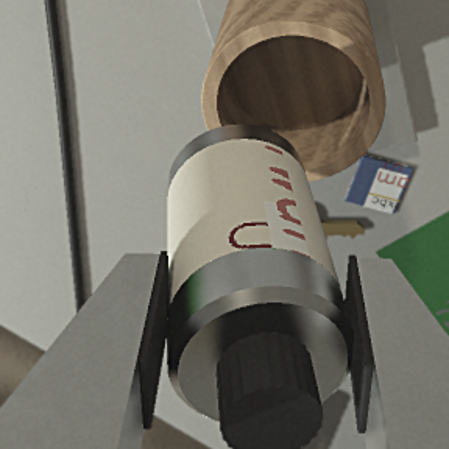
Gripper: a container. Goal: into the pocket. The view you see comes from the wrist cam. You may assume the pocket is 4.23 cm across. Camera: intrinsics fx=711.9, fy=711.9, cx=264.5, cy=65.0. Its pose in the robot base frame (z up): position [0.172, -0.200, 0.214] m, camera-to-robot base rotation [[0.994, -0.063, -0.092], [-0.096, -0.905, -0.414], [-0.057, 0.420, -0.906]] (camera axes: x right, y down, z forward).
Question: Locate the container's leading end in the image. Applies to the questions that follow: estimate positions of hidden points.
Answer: [236, 179]
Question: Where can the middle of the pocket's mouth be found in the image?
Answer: [292, 106]
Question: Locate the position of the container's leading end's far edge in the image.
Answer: [231, 228]
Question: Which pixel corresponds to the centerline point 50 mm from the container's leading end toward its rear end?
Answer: [256, 318]
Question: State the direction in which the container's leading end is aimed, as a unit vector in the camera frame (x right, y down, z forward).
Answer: [-0.12, -0.43, 0.90]
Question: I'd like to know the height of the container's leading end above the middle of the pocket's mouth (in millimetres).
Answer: 14 mm
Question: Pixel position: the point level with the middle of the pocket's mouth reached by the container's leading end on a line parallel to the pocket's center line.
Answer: [240, 151]
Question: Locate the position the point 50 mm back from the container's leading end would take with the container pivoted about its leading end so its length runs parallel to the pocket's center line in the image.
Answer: [213, 317]
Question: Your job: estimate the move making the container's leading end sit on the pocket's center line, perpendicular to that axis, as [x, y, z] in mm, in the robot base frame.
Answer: [15.9, 13.7, 0.0]
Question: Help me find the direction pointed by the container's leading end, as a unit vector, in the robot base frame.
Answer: [-0.17, 0.03, -0.98]
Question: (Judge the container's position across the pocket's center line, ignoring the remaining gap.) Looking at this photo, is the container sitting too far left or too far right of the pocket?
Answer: It's sitting too far left.
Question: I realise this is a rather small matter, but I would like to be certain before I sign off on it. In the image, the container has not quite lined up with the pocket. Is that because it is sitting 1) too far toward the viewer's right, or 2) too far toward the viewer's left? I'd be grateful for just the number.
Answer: 2
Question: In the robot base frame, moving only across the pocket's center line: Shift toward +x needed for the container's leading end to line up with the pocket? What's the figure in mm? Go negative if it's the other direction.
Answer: 16
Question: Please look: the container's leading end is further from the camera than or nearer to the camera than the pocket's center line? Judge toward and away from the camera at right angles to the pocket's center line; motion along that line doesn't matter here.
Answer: further
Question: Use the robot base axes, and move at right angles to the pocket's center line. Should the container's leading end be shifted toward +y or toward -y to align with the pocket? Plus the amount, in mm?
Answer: +y, 14 mm
